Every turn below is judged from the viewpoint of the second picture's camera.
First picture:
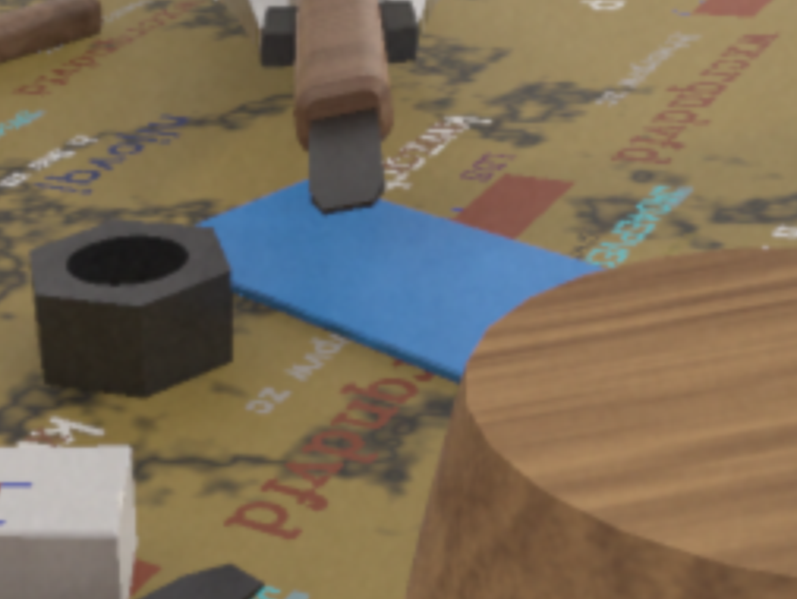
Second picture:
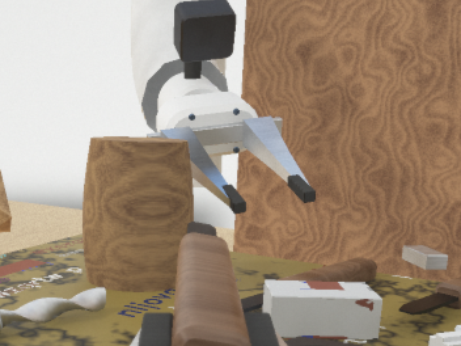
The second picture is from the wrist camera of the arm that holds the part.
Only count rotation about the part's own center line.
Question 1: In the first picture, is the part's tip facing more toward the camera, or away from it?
Toward

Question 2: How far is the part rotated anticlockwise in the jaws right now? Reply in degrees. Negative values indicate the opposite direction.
-10

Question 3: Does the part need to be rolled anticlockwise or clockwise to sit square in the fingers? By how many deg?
Anticlockwise, 10°
